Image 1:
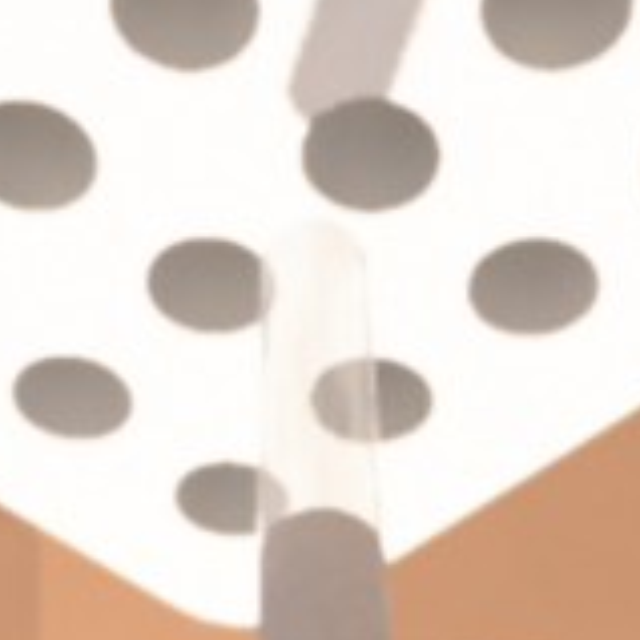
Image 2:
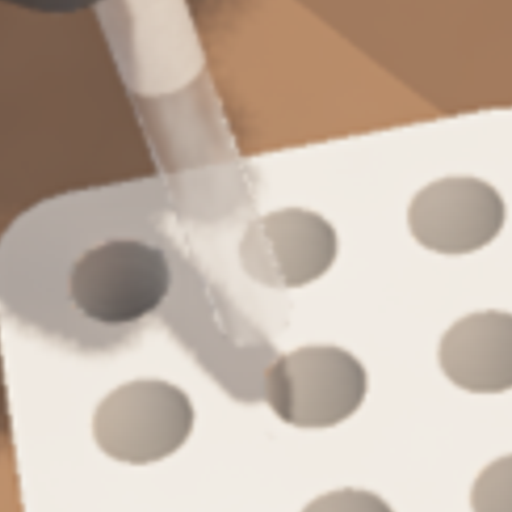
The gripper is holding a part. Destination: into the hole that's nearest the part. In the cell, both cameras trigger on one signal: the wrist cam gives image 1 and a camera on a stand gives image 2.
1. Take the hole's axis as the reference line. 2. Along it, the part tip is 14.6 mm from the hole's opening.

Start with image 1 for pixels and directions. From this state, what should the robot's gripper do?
Swing the part's tail end 3° left and 10° away from the camera, pivoting on its leading end. Shift the part 4.0 mm right and 2.2 mm away from the camera. Then slide it straight in.
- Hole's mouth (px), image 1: x=370, y=159
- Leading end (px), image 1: x=314, y=261
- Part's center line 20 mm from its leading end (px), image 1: x=318, y=420
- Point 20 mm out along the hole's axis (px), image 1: x=363, y=336
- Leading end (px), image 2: x=257, y=320
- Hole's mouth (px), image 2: x=316, y=384
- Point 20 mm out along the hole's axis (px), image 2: x=288, y=273
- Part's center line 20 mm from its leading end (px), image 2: x=205, y=179
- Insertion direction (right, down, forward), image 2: [0.03, 0.44, 0.90]
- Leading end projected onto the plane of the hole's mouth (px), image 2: x=278, y=399
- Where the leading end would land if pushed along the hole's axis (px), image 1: x=322, y=135
